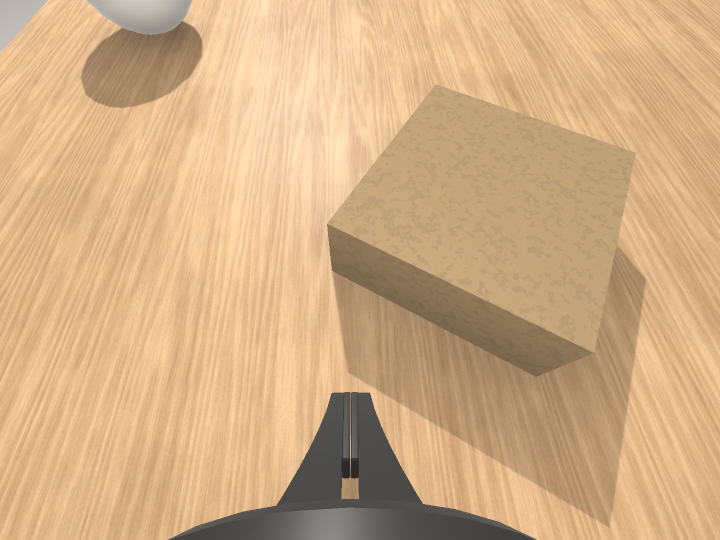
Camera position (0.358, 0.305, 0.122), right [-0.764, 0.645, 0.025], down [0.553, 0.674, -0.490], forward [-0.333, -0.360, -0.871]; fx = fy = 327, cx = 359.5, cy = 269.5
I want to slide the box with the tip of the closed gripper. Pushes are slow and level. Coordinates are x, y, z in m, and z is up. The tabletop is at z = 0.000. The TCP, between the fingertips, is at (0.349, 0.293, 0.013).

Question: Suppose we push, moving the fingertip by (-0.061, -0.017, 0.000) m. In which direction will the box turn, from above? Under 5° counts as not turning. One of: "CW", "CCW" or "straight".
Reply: straight

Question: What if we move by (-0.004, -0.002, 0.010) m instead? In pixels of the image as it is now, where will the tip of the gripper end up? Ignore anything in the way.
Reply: (356, 382)

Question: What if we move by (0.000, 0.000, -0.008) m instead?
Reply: (350, 403)
